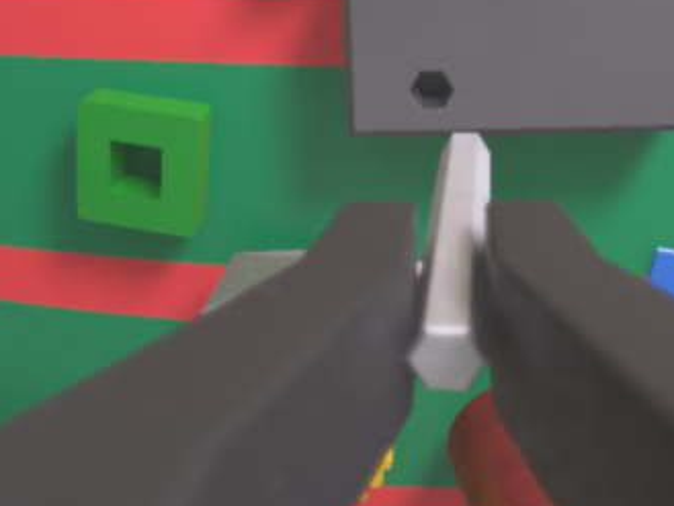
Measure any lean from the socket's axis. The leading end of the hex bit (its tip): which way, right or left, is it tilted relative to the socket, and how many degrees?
Right, 3°
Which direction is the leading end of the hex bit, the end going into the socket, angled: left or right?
right
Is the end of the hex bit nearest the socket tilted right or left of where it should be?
right
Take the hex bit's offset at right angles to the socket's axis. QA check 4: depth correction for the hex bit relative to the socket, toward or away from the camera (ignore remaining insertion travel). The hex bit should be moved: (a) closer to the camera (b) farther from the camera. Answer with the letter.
a
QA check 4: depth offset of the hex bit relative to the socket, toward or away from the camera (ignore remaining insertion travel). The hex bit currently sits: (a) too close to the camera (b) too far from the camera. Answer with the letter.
b
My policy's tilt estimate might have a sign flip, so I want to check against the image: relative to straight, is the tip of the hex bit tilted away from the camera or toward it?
The tip is tilted away from the camera.
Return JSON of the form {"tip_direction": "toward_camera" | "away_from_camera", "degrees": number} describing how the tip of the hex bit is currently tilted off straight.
{"tip_direction": "away_from_camera", "degrees": 3}
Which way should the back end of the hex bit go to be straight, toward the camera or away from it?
Away from the camera, by 3°.
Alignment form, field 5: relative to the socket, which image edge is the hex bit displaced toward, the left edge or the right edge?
Right edge
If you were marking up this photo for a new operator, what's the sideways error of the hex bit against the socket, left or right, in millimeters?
Right, 5.2 mm
